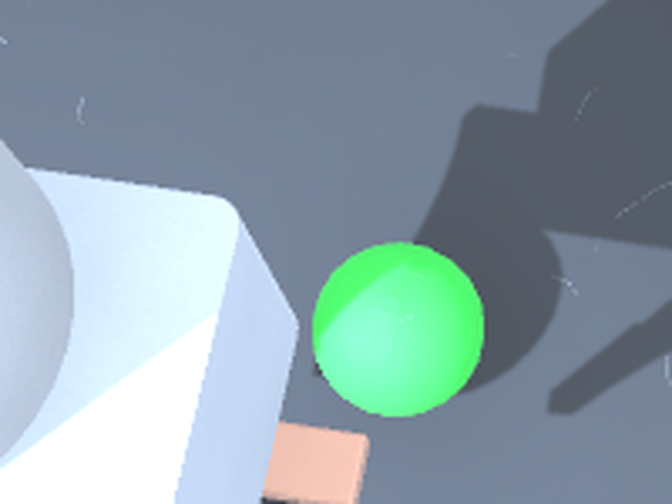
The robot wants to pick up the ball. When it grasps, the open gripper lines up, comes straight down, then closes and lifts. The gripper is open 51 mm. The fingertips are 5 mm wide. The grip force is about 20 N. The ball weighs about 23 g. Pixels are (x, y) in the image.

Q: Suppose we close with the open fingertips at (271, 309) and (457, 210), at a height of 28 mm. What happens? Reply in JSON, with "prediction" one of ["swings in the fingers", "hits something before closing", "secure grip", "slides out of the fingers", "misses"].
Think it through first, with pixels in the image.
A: Way in: clear.
The fingers overlap it by 8 mm from their tips.
They meet a corner or a slope.
That's too steep for friction to hold.
Answer: {"prediction": "slides out of the fingers"}
